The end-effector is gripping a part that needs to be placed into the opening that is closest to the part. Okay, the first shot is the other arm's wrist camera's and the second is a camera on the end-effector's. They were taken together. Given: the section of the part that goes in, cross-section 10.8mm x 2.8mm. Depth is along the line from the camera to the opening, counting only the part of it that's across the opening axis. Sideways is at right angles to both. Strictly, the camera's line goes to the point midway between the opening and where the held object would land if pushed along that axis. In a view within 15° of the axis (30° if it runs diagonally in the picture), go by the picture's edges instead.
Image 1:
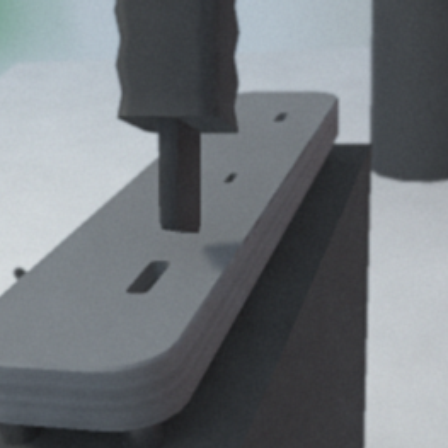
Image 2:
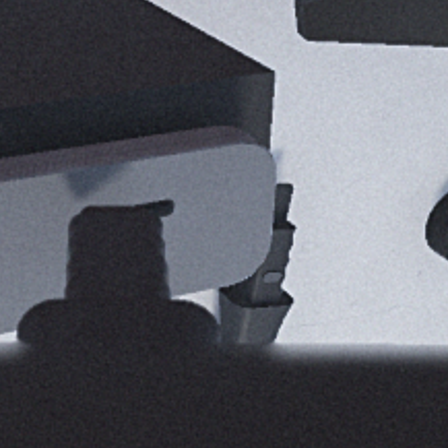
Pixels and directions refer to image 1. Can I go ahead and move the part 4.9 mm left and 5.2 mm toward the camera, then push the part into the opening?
Not yet. Swing the part's back end 7° left and 21° toward the camera, pivoting on its tip. Then make that move, and guide it straight in.

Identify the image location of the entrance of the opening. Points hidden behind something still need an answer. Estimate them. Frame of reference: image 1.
(149, 276)

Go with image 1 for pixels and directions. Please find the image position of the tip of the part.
(180, 231)

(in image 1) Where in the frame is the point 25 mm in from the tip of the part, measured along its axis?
(179, 23)

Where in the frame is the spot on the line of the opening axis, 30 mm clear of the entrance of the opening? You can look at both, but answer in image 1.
(109, 12)

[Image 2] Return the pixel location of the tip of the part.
(114, 212)

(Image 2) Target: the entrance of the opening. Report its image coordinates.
(143, 212)

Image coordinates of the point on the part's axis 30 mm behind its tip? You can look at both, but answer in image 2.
(117, 318)

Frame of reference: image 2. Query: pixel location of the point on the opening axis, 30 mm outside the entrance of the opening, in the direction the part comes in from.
(233, 302)

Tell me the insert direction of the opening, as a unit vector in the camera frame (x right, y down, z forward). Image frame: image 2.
[-0.38, -0.38, 0.84]

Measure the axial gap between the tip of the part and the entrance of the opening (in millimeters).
3.7 mm

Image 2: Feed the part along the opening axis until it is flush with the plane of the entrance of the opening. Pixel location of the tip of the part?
(105, 203)

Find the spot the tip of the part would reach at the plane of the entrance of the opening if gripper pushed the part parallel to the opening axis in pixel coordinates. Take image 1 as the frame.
(184, 258)
